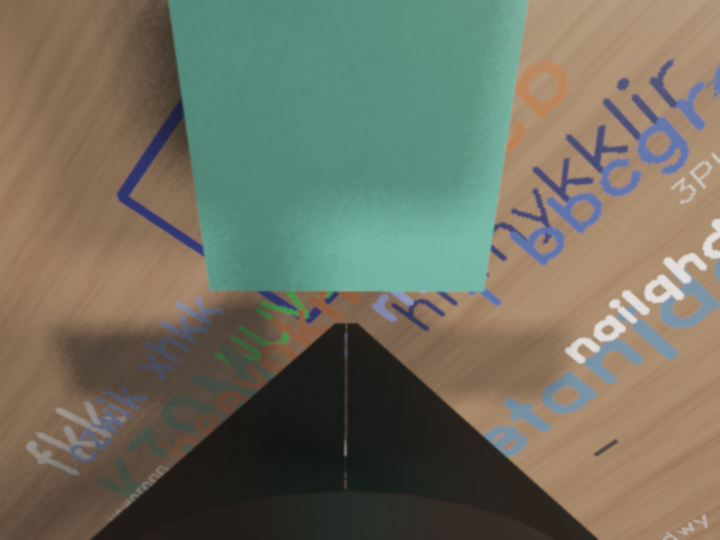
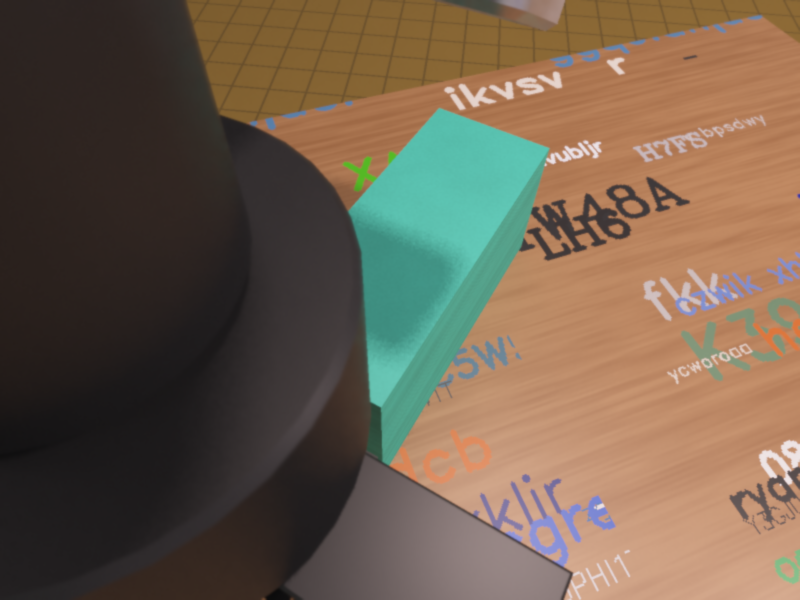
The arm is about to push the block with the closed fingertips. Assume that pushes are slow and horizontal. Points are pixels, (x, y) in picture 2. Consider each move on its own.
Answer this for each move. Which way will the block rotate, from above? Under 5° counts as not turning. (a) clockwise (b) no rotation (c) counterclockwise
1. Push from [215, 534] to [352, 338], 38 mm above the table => b
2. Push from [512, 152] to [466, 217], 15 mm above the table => b
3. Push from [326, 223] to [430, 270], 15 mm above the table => a
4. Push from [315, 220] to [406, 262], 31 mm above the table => b
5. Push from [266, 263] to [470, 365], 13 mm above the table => c
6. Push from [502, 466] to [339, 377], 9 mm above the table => a
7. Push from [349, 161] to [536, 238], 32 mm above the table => a
